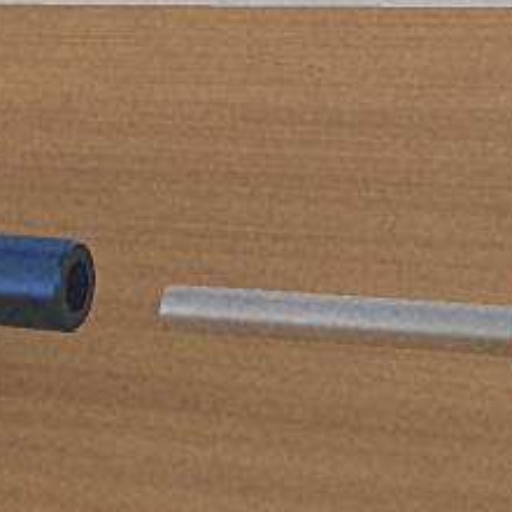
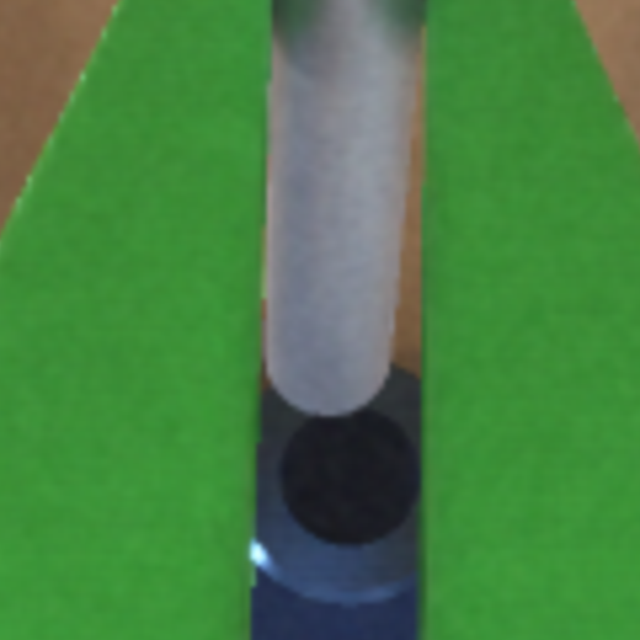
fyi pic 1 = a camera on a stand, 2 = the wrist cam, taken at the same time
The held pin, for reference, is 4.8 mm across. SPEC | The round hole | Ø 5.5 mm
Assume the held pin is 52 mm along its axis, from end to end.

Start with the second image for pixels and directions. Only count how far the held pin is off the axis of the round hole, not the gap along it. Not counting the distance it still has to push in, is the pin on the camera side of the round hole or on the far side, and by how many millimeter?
On the far side, 1.8 mm.

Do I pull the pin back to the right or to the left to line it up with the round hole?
right

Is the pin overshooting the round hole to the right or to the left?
left
